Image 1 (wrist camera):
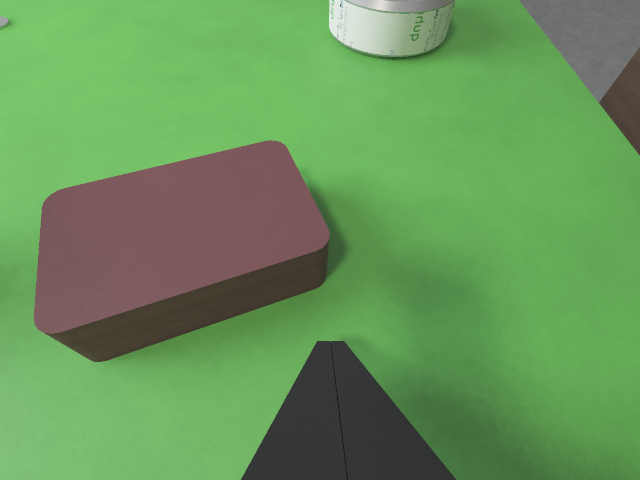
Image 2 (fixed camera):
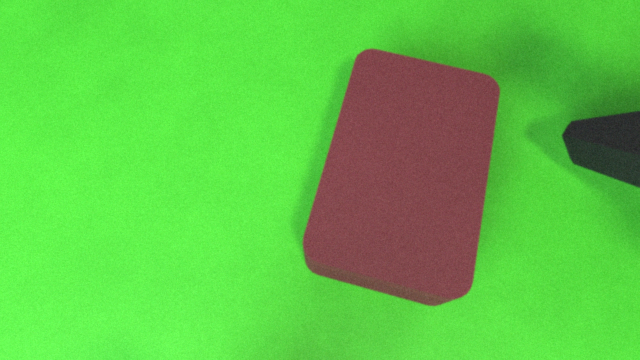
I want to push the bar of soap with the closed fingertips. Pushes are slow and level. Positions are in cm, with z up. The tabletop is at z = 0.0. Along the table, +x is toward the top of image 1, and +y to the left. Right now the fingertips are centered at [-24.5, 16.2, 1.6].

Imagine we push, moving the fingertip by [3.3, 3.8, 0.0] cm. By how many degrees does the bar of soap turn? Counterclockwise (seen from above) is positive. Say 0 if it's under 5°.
0
